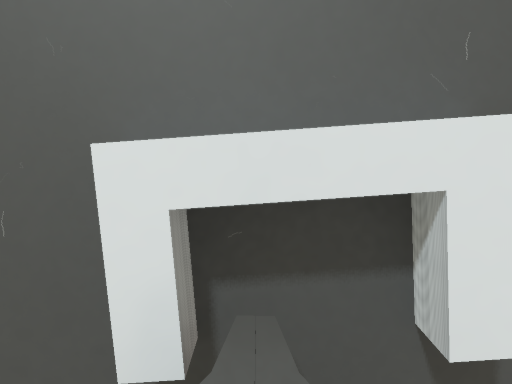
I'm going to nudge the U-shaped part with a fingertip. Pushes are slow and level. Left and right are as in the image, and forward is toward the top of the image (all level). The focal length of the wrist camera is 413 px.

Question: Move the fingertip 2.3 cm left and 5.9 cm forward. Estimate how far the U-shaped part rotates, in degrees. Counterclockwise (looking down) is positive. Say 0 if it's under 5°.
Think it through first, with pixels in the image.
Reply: The push goes from (255, 325) to (177, 137).
In the image, it goes mostly up.
The center of mass is at (303, 214). Projected to the push's height, it's at (305, 218).
The push's line passes left of the center of mass.
Pushing up, left of the center of mass, turns it clockwise.
Answer: -16

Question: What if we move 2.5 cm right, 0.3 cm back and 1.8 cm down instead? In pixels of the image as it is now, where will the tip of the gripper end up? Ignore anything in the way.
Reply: (325, 311)

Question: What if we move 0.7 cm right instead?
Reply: (276, 325)
